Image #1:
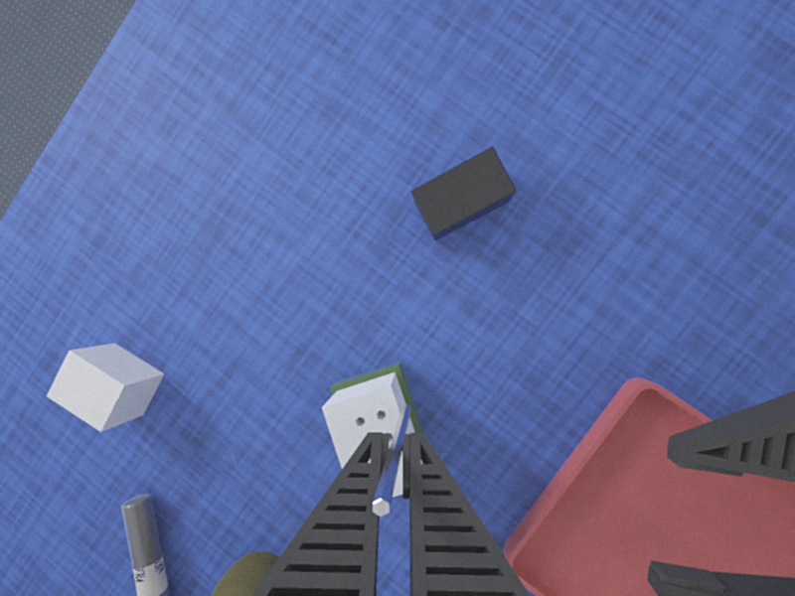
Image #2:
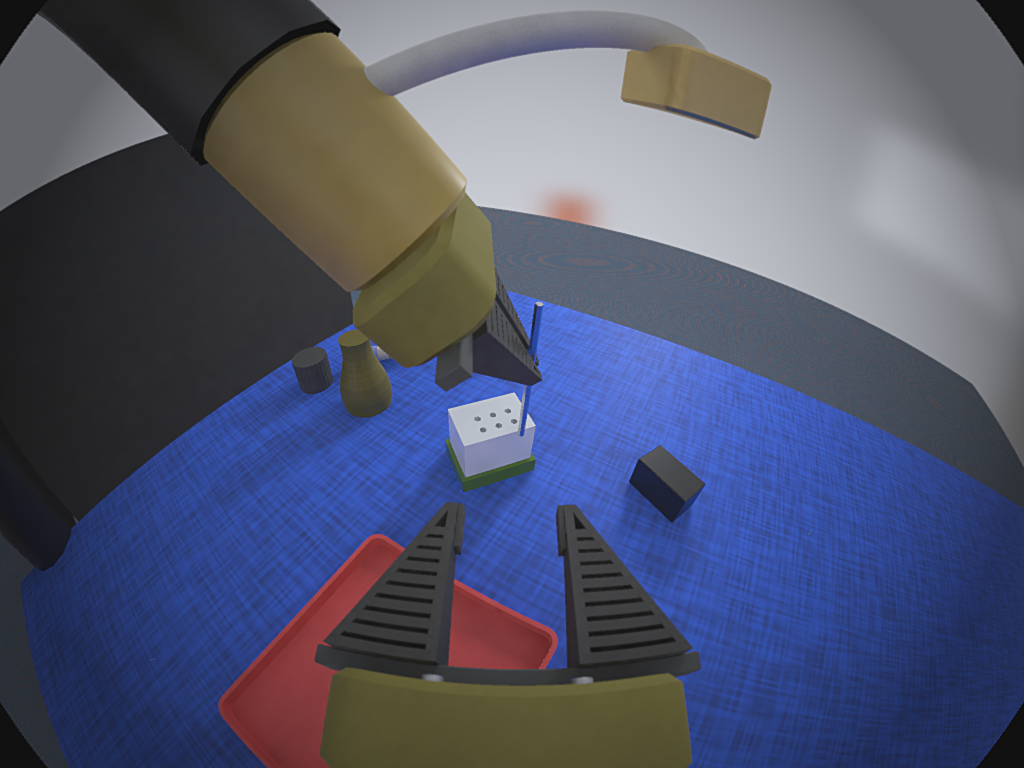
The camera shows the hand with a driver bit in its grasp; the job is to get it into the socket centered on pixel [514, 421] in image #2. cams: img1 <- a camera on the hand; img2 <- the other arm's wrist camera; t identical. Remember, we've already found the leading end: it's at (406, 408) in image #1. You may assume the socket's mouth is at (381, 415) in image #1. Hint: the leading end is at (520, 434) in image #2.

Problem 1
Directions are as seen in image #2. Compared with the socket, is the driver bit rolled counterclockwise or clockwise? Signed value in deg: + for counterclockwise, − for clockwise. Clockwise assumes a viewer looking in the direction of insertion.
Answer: -19.5
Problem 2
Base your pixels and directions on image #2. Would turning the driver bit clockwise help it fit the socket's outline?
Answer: No.
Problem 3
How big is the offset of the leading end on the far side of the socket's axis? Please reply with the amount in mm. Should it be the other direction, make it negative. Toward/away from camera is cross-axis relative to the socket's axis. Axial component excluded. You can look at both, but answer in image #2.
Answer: -9.8
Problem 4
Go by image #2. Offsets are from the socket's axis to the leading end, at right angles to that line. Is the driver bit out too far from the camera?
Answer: No
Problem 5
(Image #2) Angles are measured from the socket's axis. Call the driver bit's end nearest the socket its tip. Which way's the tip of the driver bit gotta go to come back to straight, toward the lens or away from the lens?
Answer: Away
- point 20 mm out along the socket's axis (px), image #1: (375, 430)
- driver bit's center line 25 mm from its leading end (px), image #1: (401, 426)
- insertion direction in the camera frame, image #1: [0.05, 0.01, 1.00]
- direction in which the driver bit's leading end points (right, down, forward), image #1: [0.09, 0.02, 1.00]
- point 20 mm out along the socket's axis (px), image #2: (516, 396)
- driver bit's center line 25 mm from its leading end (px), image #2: (525, 402)
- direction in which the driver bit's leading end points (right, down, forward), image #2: [-0.08, 0.77, 0.63]
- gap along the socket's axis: 0.2 mm
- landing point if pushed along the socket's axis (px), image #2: (520, 434)
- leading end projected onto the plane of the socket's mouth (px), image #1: (406, 408)
